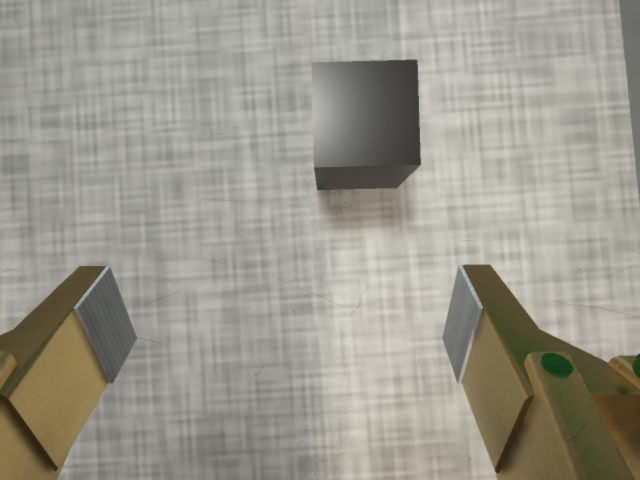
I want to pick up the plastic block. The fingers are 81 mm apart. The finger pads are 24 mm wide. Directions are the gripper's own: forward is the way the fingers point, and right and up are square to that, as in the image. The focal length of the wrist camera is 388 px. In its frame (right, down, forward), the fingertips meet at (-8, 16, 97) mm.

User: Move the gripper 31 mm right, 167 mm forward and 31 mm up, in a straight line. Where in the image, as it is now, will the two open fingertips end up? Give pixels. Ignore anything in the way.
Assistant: (291, 64) and (434, 62)

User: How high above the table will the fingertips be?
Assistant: 33 mm

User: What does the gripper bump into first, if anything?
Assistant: Nothing

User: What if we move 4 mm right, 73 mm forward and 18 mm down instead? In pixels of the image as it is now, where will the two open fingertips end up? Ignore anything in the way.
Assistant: (218, 220) and (405, 219)

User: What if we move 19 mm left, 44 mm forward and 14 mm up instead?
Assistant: (113, 180) and (361, 178)

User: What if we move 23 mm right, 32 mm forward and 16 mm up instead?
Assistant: (234, 190) and (508, 188)

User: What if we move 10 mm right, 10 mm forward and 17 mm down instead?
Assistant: (189, 326) and (464, 325)
